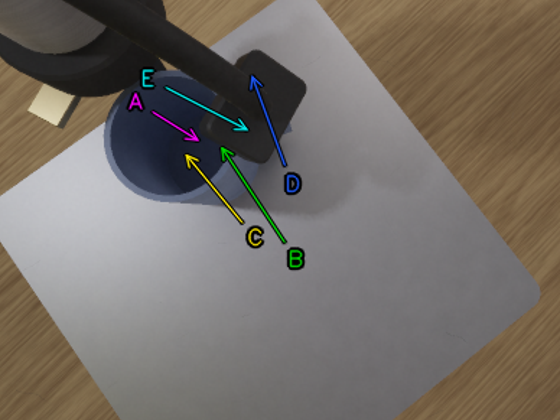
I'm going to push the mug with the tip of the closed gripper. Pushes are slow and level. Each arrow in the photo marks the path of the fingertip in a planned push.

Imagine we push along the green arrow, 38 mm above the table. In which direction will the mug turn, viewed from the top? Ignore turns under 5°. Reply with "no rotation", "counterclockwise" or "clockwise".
counterclockwise
